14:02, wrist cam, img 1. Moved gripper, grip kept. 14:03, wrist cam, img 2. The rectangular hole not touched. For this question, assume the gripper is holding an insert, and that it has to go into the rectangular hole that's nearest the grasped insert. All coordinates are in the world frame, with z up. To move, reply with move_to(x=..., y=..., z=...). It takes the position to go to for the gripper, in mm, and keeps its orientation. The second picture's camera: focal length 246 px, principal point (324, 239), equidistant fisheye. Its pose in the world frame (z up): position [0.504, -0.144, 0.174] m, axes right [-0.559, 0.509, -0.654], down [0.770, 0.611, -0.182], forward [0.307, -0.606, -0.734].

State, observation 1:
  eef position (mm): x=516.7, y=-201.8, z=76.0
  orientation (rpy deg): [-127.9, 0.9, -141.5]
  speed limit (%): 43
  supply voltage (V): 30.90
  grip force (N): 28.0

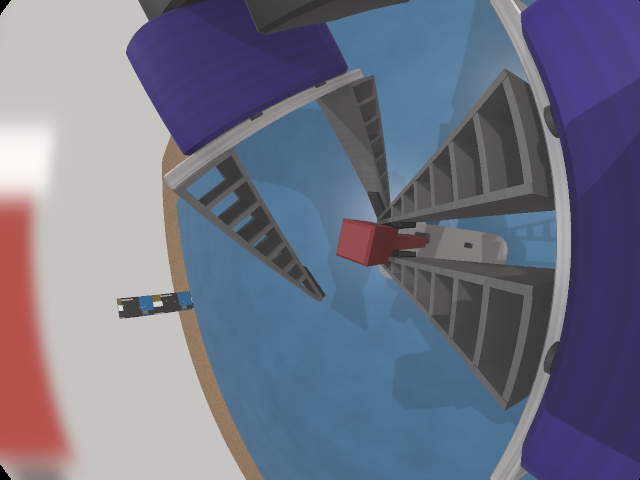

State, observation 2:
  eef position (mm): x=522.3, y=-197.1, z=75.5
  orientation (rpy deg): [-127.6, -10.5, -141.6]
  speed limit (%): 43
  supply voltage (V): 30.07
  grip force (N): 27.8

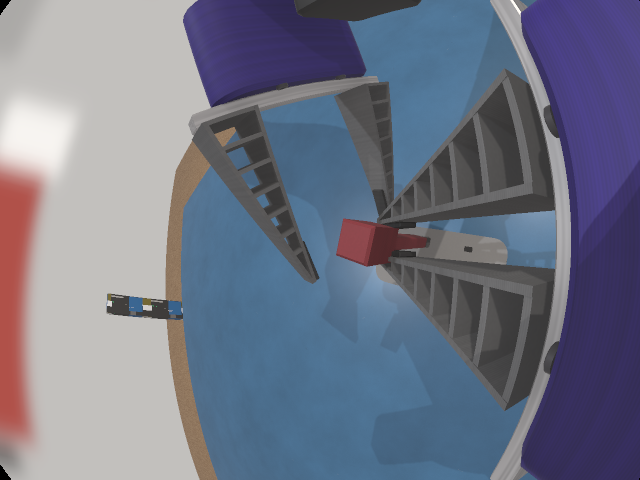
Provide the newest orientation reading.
[-127.6, -10.5, -141.6]
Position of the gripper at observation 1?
x=516.7, y=-201.8, z=76.0
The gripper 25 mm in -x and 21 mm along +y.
move_to(x=497.3, y=-176.1, z=75.5)
